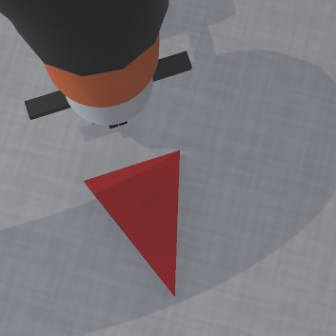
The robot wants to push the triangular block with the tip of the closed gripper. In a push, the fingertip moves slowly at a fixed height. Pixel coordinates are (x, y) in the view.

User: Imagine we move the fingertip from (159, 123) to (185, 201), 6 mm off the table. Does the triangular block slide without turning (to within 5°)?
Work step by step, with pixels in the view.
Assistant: In the view, it goes mostly down.
The center of mass is at (146, 209).
The push's line passes right of the center of mass.
Pushing down, right of the center of mass, turns it clockwise.
Answer: No.
